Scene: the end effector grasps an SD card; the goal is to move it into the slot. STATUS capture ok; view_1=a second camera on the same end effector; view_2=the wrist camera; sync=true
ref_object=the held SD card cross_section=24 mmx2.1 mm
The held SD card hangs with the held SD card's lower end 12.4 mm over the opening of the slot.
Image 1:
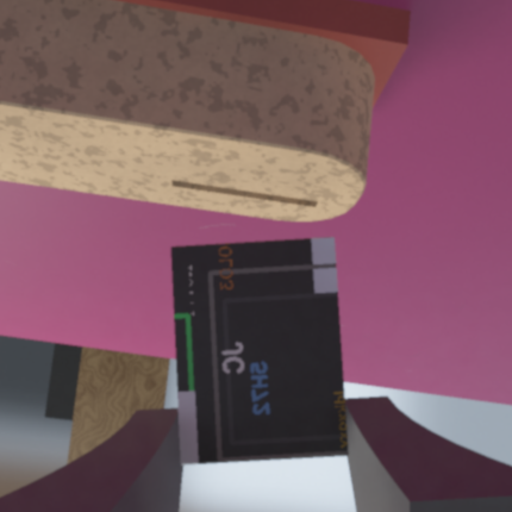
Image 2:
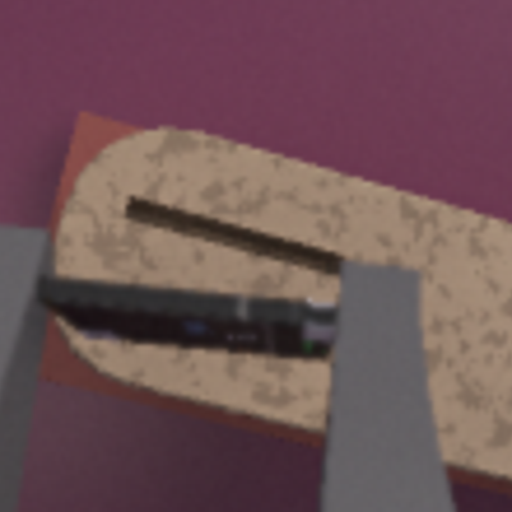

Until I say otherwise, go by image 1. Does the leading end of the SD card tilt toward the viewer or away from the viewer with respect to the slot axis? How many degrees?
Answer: 2° toward
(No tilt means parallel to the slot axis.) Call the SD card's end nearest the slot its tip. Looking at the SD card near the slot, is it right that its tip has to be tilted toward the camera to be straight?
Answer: No
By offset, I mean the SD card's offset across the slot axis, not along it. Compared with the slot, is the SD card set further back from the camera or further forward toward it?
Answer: Further forward
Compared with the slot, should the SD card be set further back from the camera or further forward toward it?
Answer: Further back
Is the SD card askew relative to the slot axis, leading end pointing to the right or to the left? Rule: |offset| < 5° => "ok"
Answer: Left
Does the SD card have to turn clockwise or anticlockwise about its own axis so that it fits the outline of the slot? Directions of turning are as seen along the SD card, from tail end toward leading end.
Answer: Clockwise
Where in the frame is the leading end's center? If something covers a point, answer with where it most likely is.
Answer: (252, 243)
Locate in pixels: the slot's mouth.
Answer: (245, 193)
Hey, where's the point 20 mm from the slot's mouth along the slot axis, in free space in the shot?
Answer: (232, 310)
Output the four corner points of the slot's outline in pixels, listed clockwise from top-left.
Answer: (172, 179), (318, 201), (315, 207), (172, 186)
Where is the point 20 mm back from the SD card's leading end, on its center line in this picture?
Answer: (260, 377)
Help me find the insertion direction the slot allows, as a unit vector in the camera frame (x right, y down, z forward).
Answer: [0.10, -0.99, 0.13]
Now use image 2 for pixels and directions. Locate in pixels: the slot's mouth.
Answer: (236, 237)
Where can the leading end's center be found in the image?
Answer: (209, 340)
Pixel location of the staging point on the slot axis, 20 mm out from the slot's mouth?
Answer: (260, 218)
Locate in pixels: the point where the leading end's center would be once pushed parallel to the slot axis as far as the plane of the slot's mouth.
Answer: (198, 343)
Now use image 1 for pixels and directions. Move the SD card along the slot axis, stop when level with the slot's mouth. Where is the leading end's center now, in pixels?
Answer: (261, 163)
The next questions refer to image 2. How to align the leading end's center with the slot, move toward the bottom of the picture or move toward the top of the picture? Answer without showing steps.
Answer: Up
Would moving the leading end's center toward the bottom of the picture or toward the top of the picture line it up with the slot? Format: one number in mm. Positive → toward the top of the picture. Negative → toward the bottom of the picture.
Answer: 11.7
